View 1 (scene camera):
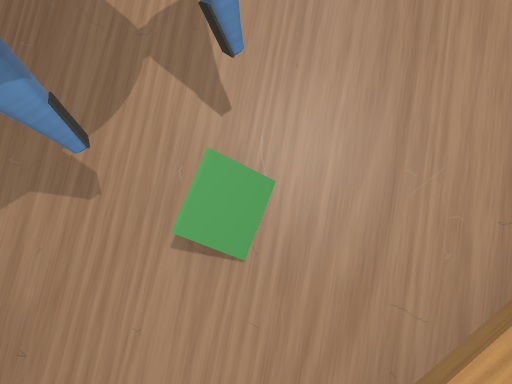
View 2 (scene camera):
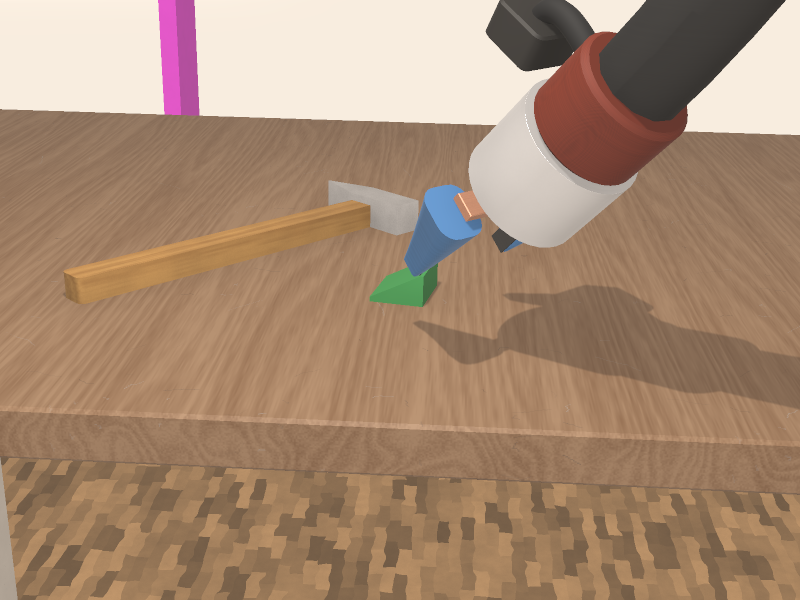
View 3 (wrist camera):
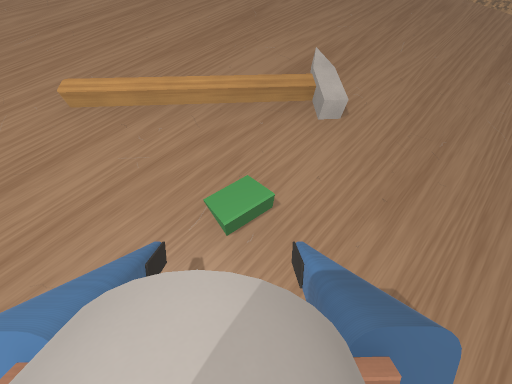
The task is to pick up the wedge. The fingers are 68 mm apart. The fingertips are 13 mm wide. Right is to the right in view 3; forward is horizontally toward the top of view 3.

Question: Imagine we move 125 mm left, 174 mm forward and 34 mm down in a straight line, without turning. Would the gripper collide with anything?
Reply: Yes
